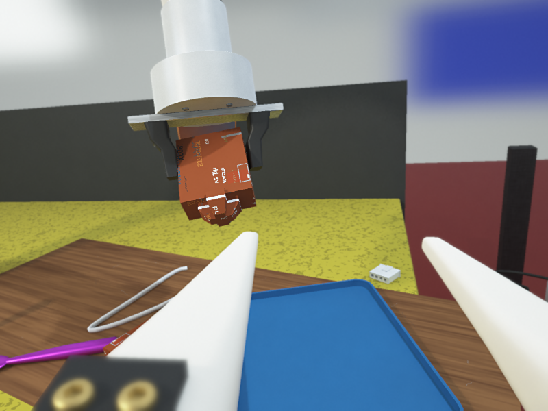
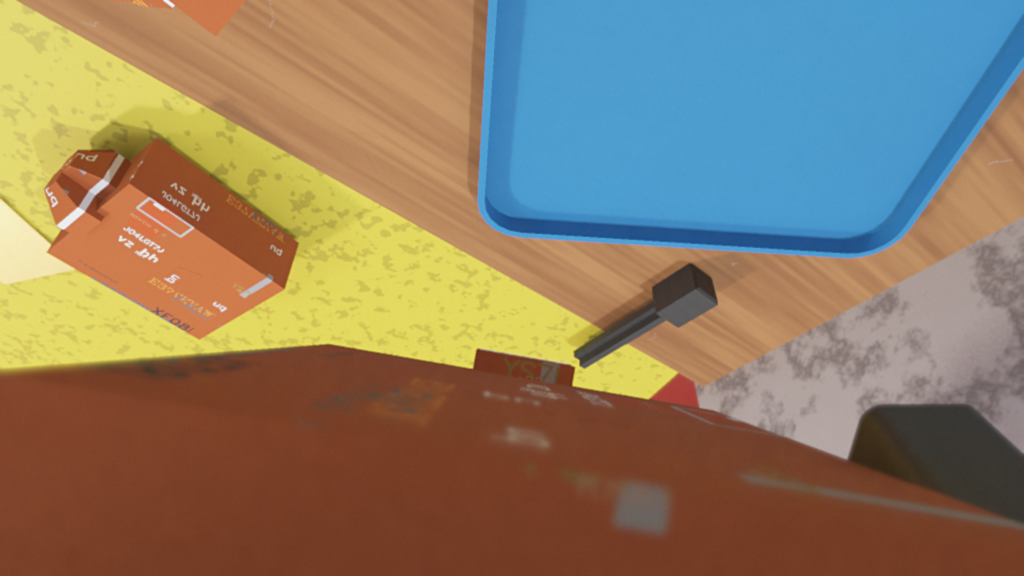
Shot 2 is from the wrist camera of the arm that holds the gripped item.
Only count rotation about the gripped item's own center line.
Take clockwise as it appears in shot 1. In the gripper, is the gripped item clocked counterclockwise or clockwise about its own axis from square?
counterclockwise
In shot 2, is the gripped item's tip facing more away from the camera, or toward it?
away
